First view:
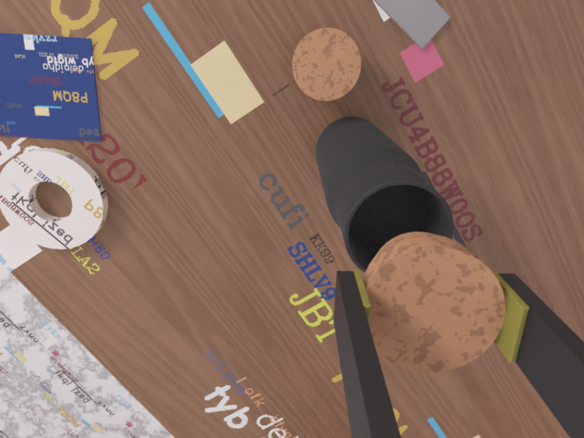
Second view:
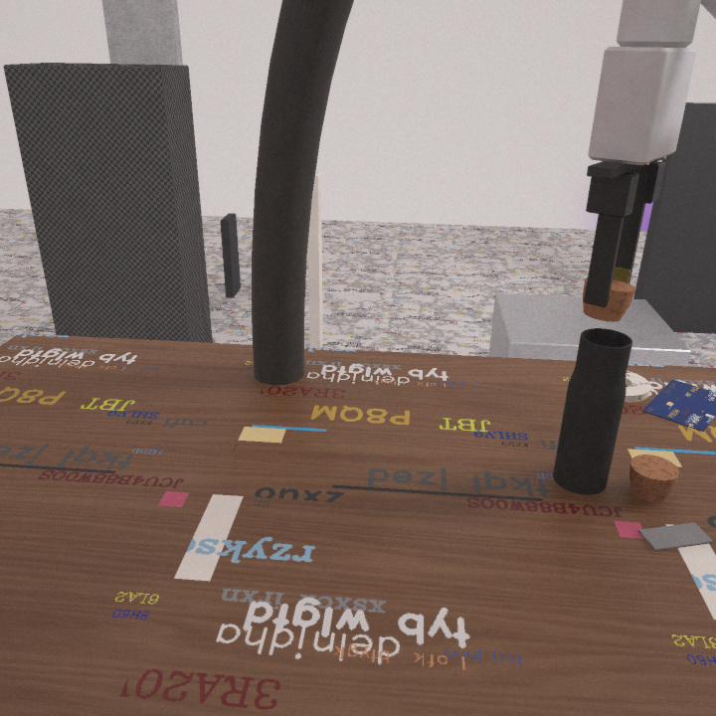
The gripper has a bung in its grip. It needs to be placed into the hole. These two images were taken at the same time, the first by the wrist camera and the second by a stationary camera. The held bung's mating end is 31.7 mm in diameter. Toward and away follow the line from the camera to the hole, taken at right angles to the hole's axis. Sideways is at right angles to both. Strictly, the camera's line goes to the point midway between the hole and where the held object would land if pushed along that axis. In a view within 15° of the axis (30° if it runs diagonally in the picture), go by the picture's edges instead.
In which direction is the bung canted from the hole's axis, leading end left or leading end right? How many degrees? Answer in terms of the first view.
4 degrees right

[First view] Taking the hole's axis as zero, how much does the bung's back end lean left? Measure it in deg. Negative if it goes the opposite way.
4

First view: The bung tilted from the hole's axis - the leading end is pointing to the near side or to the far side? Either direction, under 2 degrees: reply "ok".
far side

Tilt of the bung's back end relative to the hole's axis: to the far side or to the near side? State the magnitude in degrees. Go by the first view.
6 degrees to the near side

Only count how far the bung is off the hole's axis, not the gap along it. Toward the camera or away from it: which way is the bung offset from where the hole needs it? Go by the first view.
Away

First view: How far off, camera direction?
5.5 mm too far from the camera.

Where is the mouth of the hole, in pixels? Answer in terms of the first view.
(399, 233)

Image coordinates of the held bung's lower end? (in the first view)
(415, 272)

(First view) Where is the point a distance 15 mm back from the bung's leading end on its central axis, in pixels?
(425, 297)

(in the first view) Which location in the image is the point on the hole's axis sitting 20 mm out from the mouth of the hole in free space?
(415, 261)

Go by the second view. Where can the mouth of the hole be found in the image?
(606, 337)

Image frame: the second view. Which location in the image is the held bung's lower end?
(601, 315)

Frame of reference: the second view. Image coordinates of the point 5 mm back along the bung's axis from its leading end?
(603, 308)

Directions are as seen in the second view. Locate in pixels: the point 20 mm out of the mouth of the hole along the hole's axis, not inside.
(611, 311)

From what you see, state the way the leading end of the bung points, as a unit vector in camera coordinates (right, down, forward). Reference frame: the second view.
[-0.12, 0.92, 0.38]

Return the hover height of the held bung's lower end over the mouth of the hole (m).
0.0156

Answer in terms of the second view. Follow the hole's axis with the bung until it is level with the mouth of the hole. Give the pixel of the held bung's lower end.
(597, 336)

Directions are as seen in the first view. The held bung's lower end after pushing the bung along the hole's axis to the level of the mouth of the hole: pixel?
(402, 249)

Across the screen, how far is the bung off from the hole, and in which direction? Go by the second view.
5.7 mm to the left

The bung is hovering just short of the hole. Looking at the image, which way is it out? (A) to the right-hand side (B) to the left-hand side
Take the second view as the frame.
B

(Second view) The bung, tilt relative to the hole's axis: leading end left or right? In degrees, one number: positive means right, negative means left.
-4

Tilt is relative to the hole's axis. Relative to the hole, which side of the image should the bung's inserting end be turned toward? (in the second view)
Right
